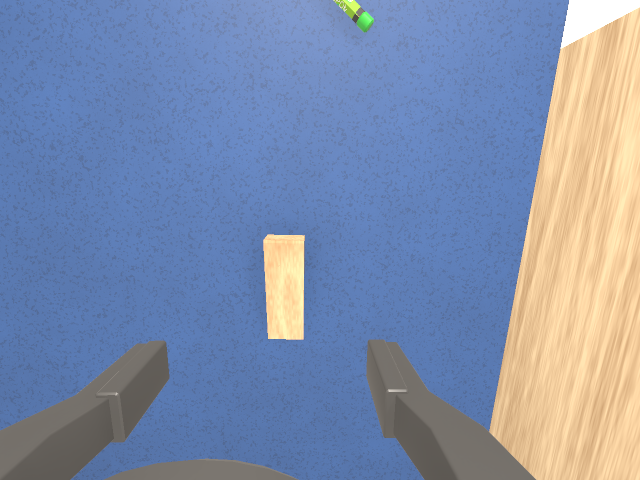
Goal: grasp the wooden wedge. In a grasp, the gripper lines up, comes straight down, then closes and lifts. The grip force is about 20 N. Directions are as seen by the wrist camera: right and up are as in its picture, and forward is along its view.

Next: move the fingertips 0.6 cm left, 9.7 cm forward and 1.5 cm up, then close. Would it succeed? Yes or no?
No

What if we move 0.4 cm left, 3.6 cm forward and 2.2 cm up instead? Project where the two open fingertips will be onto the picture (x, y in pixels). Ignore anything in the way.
(194, 290) and (348, 290)

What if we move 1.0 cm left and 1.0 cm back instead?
(130, 370) and (345, 368)
